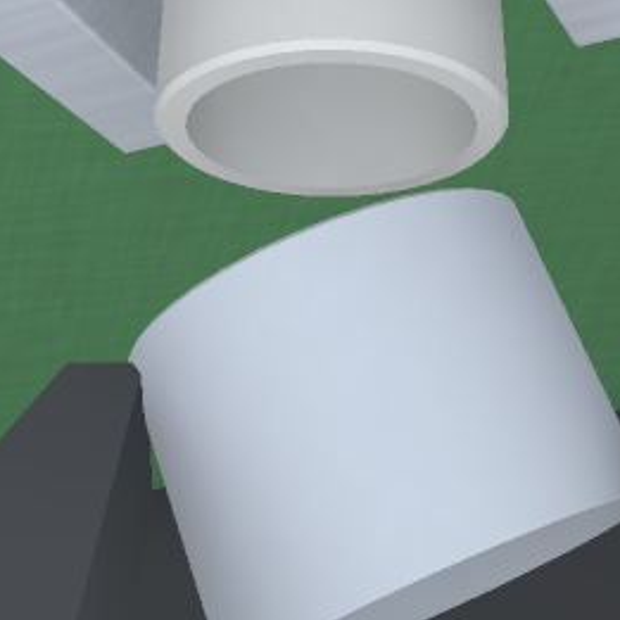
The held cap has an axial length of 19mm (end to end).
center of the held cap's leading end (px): (326,288)
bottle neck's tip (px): (331,130)
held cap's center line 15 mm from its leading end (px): (419,523)
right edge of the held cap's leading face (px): (513,216)
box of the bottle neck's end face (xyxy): [161, 50, 501, 196]
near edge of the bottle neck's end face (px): (332,49)
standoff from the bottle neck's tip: 7.0 mm
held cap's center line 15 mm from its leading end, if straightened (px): (324,540)
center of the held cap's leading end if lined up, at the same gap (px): (330,239)
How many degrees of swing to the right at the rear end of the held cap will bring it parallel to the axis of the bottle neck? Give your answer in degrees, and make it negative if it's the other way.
-22
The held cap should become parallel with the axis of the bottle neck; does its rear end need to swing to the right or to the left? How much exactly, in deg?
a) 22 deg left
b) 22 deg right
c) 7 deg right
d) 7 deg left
a
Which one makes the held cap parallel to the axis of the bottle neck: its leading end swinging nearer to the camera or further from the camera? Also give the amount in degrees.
further, 2 deg
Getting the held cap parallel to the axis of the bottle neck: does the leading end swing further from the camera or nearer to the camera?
further
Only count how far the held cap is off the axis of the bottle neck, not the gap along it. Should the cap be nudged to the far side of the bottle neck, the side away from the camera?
No
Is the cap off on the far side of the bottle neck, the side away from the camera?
Yes
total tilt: 22 deg
